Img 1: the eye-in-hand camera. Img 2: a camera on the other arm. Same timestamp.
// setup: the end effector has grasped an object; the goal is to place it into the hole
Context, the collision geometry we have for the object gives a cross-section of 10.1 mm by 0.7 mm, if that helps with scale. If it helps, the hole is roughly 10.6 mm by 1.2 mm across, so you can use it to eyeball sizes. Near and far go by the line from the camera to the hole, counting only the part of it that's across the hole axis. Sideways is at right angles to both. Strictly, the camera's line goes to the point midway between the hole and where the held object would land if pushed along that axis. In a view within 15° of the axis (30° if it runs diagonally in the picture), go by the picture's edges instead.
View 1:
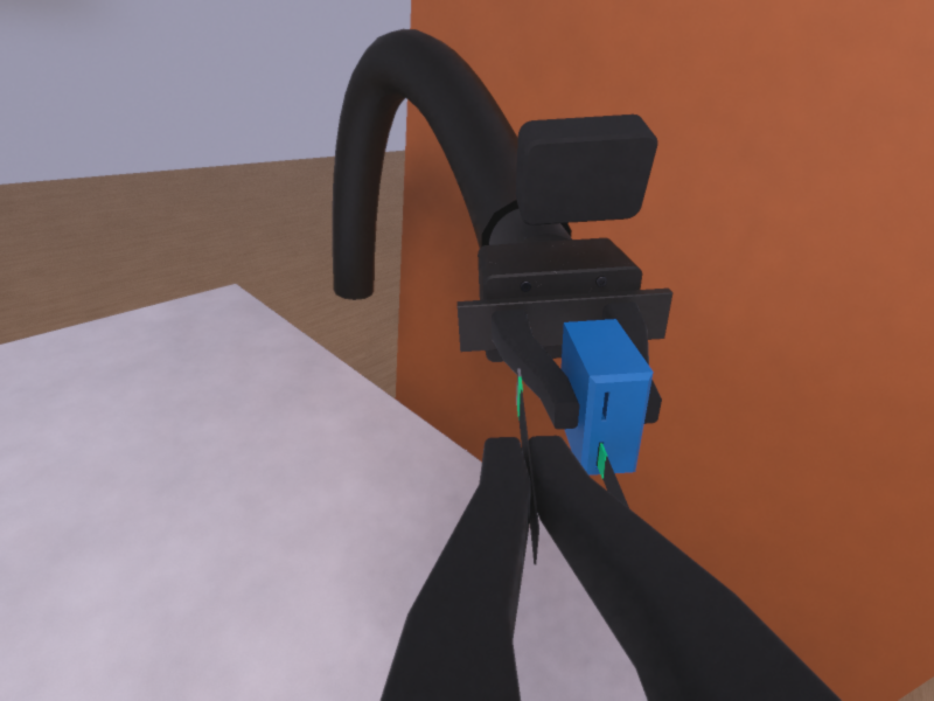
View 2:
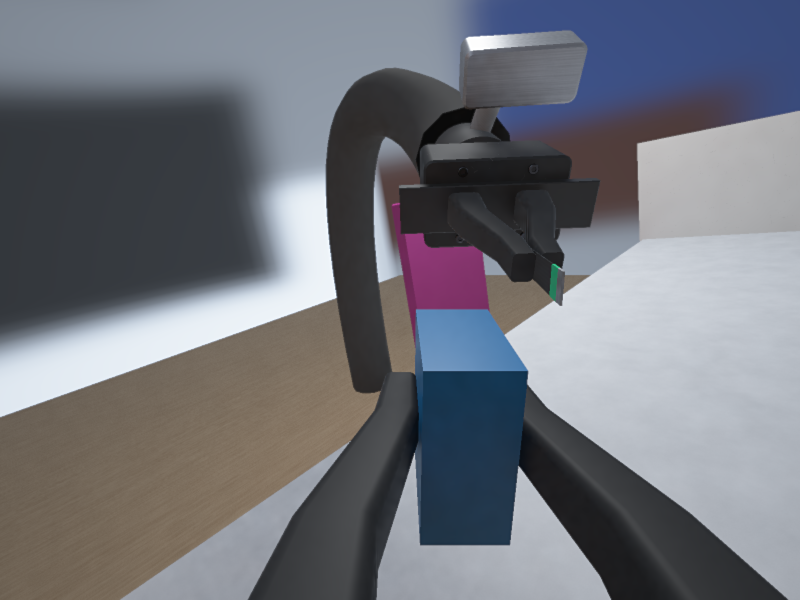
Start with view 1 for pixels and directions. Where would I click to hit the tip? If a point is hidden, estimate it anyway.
x=518, y=383
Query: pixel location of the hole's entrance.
x=605, y=406
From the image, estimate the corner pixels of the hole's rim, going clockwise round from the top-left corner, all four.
x=605, y=392, x=609, y=392, x=605, y=420, x=602, y=420
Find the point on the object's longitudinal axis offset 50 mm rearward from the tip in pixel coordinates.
x=535, y=534
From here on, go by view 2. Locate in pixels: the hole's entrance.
x=464, y=343
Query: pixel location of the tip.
x=562, y=288
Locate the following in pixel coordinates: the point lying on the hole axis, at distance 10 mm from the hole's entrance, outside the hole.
x=459, y=330
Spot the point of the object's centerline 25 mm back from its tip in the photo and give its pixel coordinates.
x=538, y=269
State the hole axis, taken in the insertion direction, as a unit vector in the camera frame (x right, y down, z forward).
[0.00, 0.29, -0.96]
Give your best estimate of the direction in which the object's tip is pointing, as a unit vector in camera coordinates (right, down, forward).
[-0.07, 0.30, -0.95]
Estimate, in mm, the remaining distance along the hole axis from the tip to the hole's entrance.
5.3 mm
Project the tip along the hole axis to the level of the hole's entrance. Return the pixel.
x=570, y=294
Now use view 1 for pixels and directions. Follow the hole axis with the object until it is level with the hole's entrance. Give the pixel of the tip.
x=515, y=373
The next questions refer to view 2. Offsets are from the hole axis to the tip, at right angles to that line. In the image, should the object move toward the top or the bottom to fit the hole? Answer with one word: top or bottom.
bottom
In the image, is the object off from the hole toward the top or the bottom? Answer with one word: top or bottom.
top
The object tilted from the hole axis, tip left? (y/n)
yes
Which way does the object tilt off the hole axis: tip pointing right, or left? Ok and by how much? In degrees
left, 4°
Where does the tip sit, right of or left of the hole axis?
right
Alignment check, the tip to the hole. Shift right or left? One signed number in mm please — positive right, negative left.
-27.7
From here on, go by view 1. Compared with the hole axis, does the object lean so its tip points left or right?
right
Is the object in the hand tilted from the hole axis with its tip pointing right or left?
right
